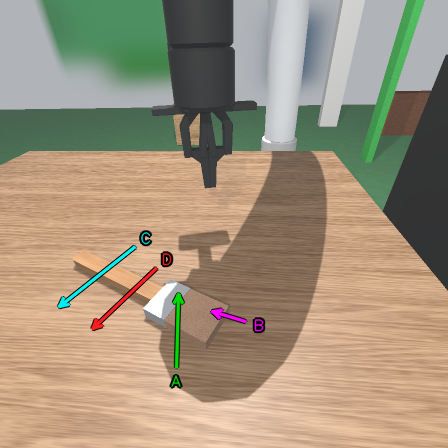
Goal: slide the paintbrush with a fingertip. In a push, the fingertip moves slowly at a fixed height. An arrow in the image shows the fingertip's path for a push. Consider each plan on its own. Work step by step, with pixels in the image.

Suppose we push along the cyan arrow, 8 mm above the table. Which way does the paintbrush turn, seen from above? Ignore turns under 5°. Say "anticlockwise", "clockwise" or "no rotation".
Center of mass: (151, 293)
Path: (134, 247) to (59, 306)
Looking along the push, its line passes 70 mm right of the center of mass.
Pushing on the right turns it counterclockwise.
Answer: anticlockwise

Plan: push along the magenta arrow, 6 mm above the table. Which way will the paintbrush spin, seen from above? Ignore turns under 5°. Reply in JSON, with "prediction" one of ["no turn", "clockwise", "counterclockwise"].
Center of mass: (151, 293)
Path: (245, 321) to (212, 311)
Looking along the push, its line passes 1 mm right of the center of mass.
That leaves almost no lever to turn it.
Answer: {"prediction": "no turn"}
